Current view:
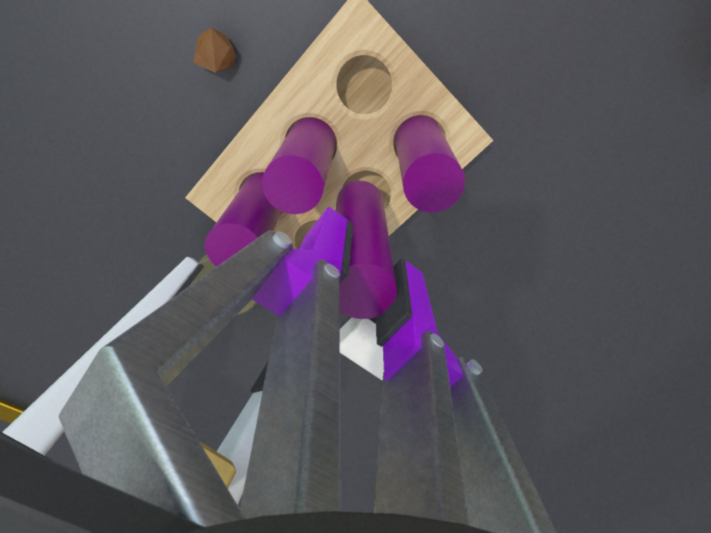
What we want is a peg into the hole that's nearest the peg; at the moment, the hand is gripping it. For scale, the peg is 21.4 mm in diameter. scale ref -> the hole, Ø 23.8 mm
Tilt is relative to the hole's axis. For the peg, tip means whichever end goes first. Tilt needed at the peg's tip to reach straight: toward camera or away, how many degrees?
Away, 2°

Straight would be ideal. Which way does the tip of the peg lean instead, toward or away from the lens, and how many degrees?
Toward the lens, 2°

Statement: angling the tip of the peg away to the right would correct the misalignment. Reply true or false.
true

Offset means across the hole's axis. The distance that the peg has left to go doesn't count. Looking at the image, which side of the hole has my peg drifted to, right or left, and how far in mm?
Left, 2.7 mm

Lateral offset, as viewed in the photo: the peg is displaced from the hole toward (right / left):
Left
